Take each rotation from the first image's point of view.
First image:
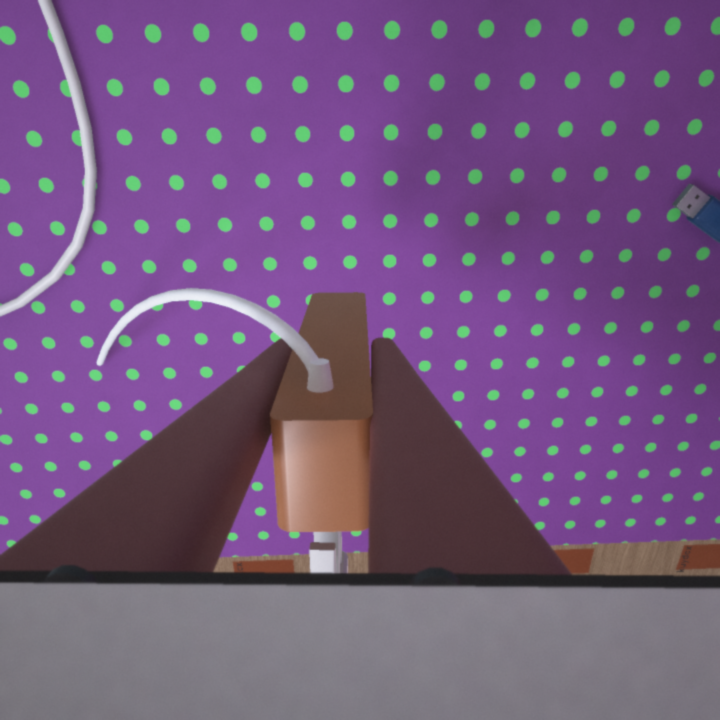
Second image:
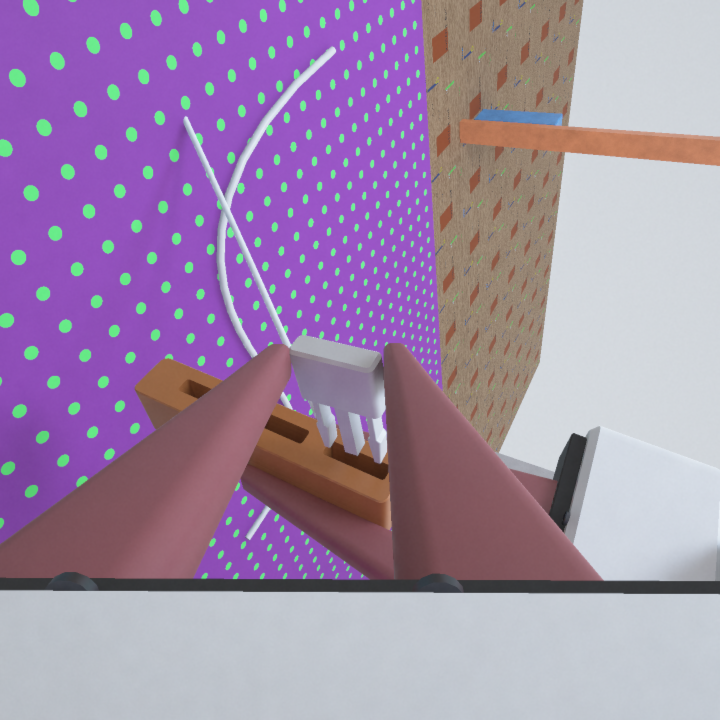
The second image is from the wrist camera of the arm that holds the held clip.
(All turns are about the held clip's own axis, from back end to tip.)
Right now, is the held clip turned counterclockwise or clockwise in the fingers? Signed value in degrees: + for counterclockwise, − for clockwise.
+25
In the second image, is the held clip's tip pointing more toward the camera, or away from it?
Away
